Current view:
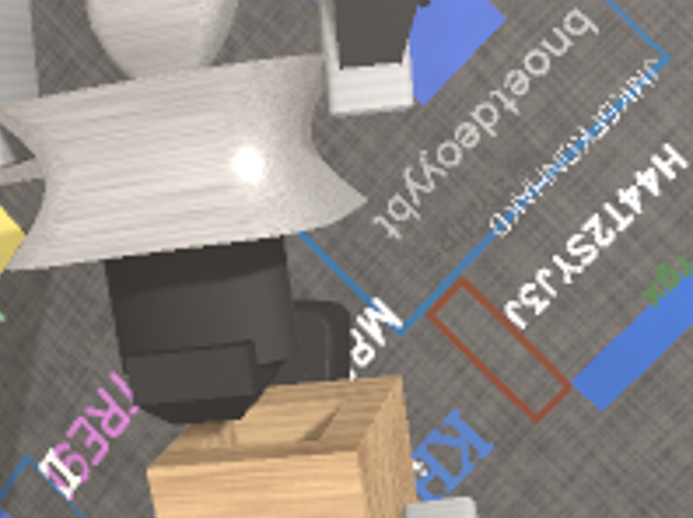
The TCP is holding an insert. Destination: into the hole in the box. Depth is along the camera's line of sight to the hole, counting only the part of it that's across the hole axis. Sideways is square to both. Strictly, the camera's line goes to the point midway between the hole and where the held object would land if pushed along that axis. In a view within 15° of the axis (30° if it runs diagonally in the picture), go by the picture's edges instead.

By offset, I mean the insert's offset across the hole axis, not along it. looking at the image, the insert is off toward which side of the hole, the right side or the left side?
the left side

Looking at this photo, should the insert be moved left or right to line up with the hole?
It should be moved right.
